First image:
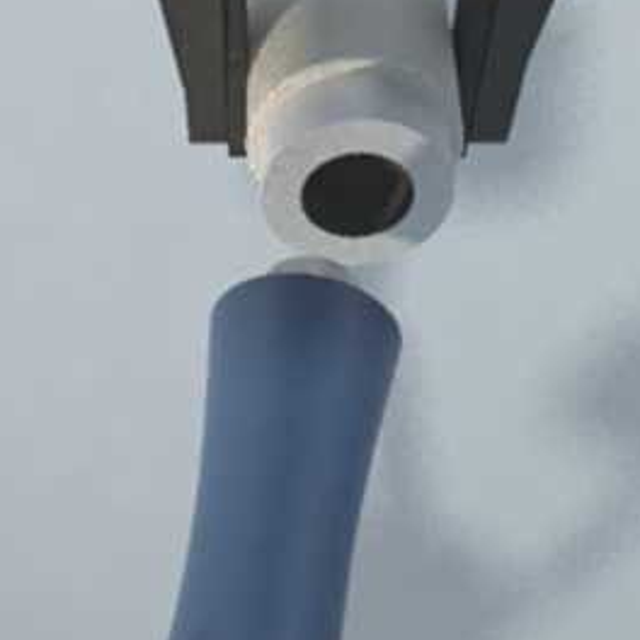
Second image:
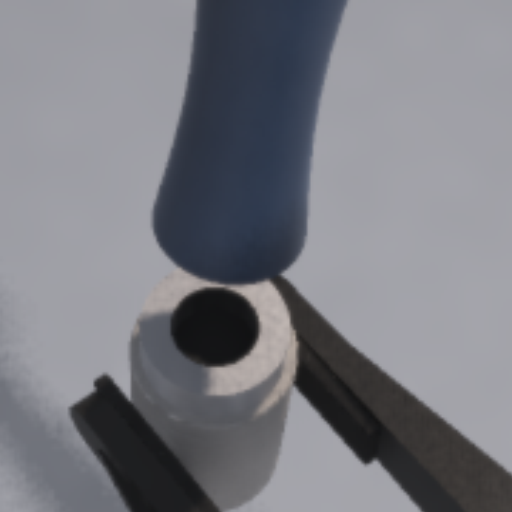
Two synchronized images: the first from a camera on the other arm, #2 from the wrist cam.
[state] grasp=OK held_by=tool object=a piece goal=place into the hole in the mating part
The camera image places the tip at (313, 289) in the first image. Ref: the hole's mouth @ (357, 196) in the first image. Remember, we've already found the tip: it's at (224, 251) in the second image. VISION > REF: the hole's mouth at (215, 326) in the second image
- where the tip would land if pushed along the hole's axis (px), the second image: (222, 283)
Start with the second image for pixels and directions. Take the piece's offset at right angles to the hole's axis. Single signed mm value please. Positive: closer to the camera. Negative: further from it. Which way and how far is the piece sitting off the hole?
-6.4
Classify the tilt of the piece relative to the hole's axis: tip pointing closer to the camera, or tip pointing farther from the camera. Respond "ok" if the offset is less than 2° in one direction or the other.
closer
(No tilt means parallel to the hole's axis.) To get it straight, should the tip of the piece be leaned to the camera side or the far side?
Lean it 8° to the far side.
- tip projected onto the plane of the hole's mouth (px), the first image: (311, 229)
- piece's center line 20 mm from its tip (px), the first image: (285, 457)
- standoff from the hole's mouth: 0.84 cm
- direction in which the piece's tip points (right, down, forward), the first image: [0.14, -0.86, 0.48]
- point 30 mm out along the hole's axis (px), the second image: (223, 205)
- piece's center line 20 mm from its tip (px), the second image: (243, 145)
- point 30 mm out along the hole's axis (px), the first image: (370, 435)
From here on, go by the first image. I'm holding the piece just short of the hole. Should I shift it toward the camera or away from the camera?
I should shift it toward the camera.
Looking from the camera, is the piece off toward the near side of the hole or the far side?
Far side
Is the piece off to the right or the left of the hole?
It's off to the left.
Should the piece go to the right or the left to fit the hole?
It should go to the right.
